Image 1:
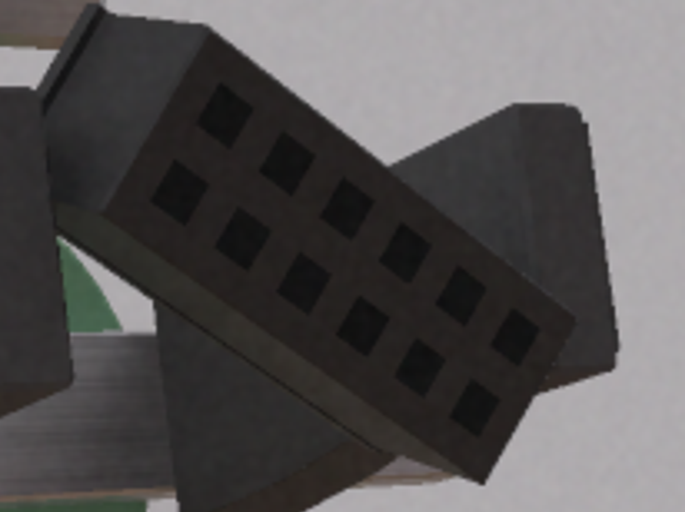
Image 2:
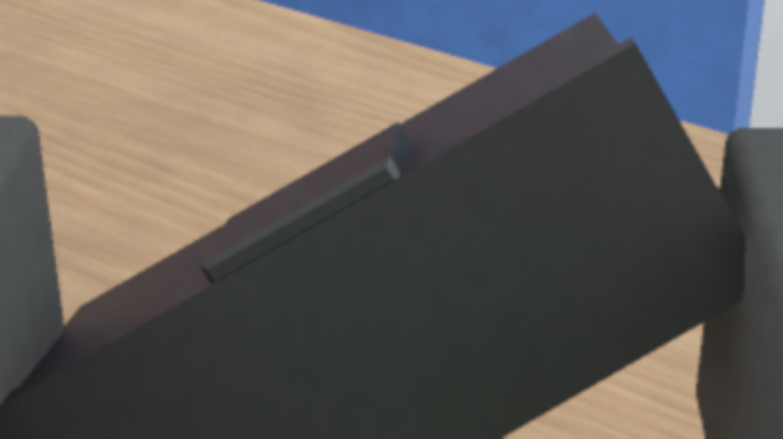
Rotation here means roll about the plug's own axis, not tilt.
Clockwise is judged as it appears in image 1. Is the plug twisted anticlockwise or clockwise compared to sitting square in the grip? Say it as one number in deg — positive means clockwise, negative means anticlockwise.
+31
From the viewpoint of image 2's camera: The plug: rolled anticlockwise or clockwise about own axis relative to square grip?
anticlockwise
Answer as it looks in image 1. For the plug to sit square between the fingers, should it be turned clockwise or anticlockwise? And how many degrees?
anticlockwise, 31 degrees
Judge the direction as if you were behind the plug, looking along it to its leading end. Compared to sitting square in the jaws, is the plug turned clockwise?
no
